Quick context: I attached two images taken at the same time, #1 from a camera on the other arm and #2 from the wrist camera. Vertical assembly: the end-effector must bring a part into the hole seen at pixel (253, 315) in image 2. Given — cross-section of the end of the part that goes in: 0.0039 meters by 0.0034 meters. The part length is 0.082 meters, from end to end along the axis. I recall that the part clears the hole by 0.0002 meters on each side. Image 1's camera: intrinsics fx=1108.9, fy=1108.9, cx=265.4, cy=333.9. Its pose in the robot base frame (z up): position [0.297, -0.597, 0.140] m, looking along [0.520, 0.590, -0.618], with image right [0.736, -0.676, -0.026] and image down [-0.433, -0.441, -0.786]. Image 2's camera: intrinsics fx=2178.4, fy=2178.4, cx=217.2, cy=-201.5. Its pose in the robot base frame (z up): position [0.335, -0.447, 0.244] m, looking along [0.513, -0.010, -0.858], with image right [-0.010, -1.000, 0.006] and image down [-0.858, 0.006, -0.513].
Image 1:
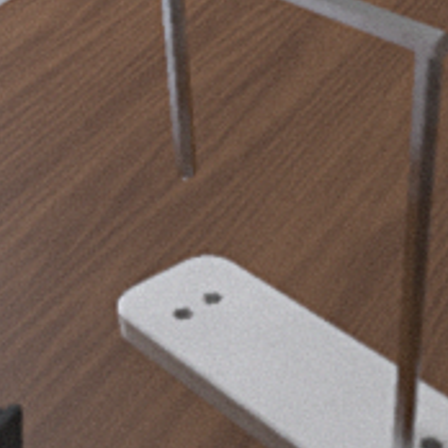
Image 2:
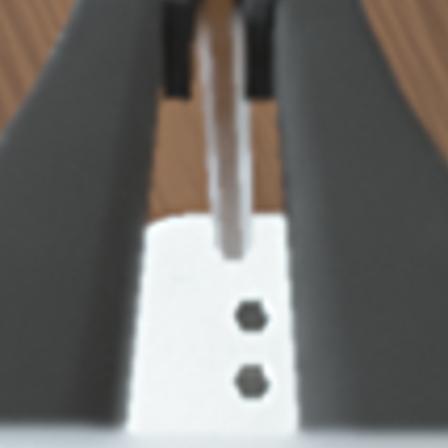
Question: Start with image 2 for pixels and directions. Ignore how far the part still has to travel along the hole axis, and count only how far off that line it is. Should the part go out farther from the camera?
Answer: Yes
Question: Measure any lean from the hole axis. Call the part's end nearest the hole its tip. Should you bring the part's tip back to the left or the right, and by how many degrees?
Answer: The left, 2°
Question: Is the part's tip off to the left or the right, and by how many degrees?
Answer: The right, 2°
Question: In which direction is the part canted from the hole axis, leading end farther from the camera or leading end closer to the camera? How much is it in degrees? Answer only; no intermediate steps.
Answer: 1° closer
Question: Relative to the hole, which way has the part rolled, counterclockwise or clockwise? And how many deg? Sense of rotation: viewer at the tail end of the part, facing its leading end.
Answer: Unclear from this view: somewhere between 23° clockwise and 6° counterclockwise. A closer look or another angle would help.
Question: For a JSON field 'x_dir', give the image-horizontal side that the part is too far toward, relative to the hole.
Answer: left
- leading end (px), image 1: (186, 174)
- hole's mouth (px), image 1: (212, 298)
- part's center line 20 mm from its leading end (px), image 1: (179, 73)
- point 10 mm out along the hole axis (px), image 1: (209, 257)
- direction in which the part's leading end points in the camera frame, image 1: [0.03, 0.81, 0.58]
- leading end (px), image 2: (233, 246)
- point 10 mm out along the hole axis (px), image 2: (255, 286)
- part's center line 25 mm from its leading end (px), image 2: (228, 145)
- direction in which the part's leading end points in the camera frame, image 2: [0.03, 0.54, 0.84]
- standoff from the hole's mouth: 28.5 mm
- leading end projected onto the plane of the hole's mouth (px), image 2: (230, 333)
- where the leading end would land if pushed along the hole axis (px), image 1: (196, 296)
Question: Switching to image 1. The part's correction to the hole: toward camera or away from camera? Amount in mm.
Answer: Toward camera, 0.8 mm.
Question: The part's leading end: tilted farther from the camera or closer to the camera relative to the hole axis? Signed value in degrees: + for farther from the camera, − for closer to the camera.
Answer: -2
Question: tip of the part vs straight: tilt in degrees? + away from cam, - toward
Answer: -2°
